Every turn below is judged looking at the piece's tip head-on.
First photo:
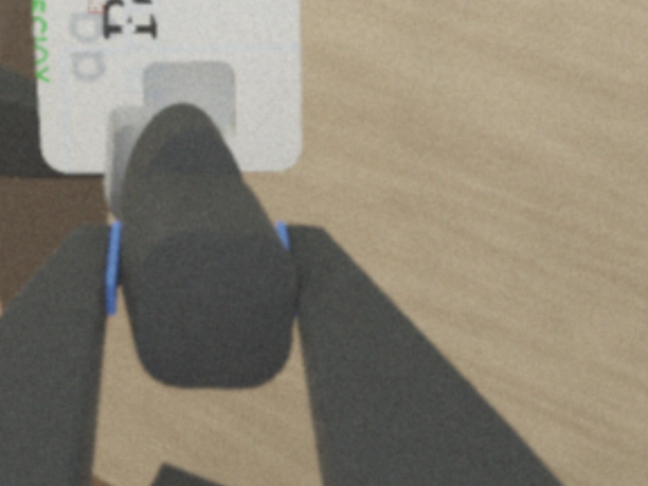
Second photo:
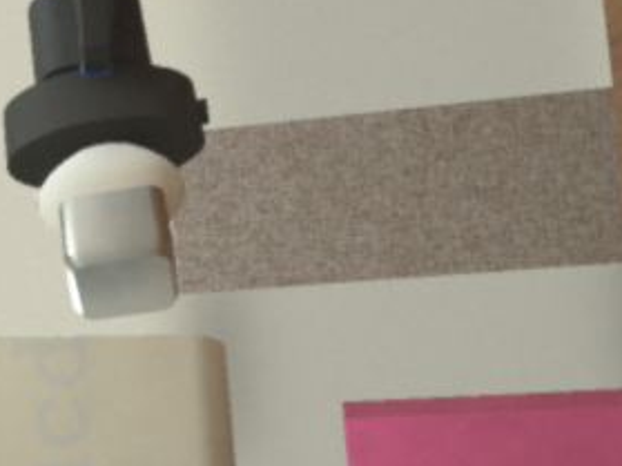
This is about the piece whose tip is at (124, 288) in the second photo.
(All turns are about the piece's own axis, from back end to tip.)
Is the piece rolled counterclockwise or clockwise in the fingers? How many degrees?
counterclockwise, 5°
